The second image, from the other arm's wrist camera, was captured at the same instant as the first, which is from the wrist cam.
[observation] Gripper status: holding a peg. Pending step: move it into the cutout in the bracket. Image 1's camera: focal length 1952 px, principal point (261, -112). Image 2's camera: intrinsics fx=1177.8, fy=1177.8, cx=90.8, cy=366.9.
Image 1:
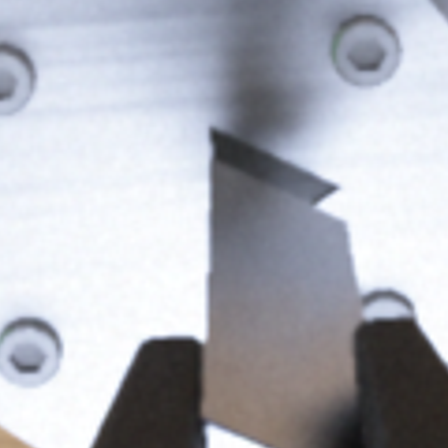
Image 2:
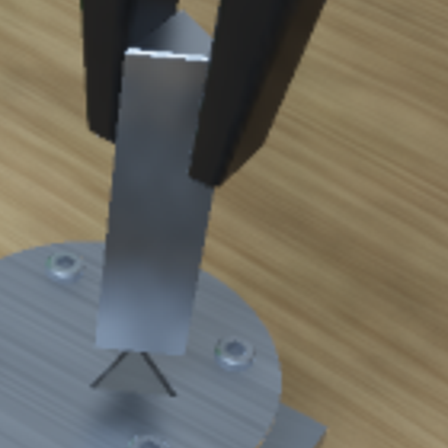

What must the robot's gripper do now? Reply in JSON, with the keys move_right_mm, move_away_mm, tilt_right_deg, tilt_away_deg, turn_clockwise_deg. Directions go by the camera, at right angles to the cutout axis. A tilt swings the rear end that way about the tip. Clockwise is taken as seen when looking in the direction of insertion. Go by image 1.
{"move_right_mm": 0.0, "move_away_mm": 0.0, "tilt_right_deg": 0, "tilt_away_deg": 0, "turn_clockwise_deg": 0}
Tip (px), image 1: (259, 226)
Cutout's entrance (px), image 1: (257, 194)
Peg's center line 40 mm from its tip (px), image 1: (268, 421)
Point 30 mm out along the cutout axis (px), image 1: (264, 314)
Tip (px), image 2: (140, 334)
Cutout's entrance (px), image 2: (134, 373)
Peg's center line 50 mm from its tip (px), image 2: (178, 62)
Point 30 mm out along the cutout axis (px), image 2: (155, 234)
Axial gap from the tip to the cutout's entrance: 9 mm
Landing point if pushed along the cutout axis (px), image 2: (134, 373)
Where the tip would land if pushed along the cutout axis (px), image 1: (258, 194)

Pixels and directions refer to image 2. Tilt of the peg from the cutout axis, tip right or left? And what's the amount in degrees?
0 degrees
